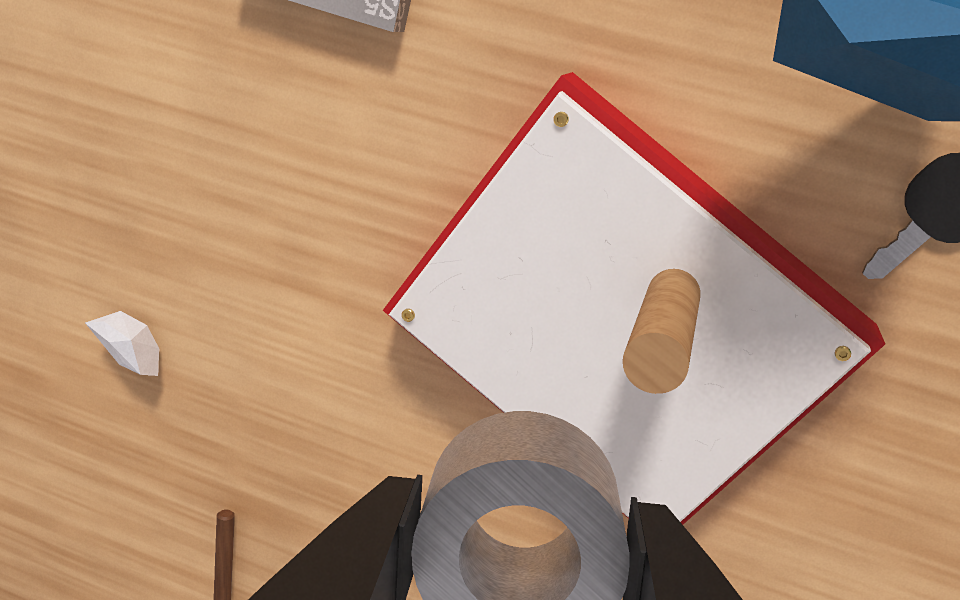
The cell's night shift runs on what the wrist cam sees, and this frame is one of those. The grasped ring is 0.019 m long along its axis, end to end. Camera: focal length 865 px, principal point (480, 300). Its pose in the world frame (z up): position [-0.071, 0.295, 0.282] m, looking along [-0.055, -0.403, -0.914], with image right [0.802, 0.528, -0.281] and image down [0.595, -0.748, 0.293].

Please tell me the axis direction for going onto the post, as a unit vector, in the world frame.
[0.00, 0.00, -1.00]
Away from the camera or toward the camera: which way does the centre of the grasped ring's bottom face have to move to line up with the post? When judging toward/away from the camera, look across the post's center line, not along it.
away
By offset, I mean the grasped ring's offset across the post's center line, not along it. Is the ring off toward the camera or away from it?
toward
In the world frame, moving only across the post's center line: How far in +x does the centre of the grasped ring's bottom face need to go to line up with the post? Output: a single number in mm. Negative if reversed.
15.2
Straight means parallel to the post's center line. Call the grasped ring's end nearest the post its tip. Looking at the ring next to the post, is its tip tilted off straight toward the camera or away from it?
Its tip is tilted off away from the camera.
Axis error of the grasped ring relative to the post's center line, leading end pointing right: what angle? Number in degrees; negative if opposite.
-10.2
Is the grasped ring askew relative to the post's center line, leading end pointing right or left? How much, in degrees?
10.2° left
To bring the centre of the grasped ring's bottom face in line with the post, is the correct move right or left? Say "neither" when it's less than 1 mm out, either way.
right
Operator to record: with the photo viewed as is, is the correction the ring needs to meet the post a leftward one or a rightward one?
Rightward
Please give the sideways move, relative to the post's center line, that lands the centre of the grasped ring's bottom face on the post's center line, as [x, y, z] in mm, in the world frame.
[15.2, 0.3, 0.0]
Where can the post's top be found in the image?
(655, 363)
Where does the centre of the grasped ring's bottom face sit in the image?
(523, 499)
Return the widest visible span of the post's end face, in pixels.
67
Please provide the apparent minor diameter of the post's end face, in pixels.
60
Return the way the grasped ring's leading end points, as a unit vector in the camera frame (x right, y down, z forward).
[0.07, -0.22, 0.97]
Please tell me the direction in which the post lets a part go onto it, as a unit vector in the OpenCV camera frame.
[0.28, -0.29, 0.91]
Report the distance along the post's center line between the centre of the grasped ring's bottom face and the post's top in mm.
83.1 mm
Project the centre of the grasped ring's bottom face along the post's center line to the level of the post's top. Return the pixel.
(603, 327)
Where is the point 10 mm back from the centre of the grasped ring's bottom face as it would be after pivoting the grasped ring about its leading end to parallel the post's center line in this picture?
(507, 534)
